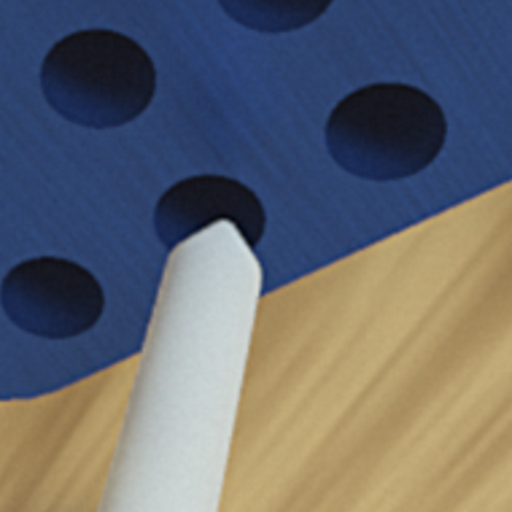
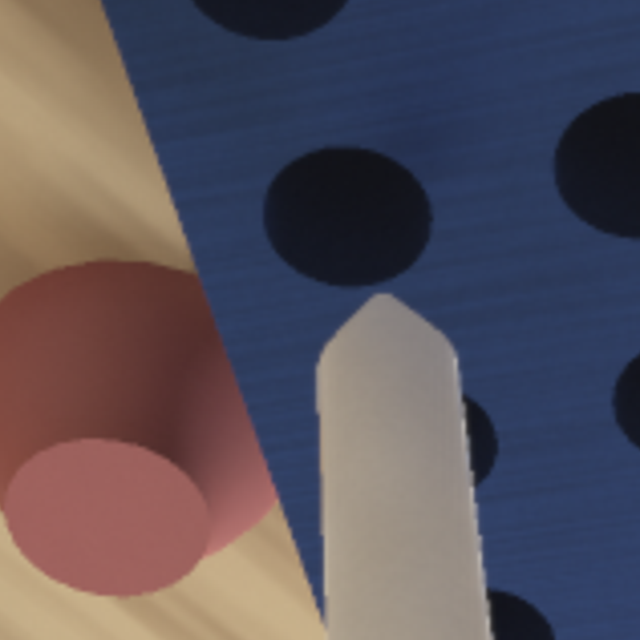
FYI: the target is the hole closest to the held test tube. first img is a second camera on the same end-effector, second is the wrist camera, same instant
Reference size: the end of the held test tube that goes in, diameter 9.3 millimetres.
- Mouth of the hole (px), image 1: [209, 220]
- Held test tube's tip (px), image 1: [223, 231]
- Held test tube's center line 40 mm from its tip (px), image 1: [163, 483]
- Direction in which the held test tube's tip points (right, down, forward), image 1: [0.28, -0.51, 0.81]
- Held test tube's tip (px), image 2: [382, 307]
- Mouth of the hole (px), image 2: [347, 218]
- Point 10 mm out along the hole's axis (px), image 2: [335, 300]
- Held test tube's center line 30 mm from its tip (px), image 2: [403, 573]
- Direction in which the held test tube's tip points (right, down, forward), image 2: [-0.01, -0.52, 0.86]
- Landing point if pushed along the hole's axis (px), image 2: [389, 251]
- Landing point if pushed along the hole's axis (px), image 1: [224, 192]
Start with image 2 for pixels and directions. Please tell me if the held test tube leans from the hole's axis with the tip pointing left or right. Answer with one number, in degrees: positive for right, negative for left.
-6
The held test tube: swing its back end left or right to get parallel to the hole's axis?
Left
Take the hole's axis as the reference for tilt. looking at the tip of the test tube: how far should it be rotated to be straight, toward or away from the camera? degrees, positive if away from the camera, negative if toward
-5°
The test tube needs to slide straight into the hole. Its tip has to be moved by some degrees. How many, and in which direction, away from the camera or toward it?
5 degrees, toward the camera.
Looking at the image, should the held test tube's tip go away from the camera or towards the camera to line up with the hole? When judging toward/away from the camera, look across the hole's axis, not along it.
Towards
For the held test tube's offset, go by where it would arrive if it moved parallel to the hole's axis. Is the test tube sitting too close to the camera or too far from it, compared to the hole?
Too far
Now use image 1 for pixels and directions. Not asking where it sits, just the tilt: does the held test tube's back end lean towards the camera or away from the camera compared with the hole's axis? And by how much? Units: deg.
Towards, 4°
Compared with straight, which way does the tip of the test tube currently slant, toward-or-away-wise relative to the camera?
Away from the camera
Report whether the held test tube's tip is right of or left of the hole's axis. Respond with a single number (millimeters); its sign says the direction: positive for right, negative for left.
1.5
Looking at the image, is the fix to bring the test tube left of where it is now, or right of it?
The fix is to bring it left.
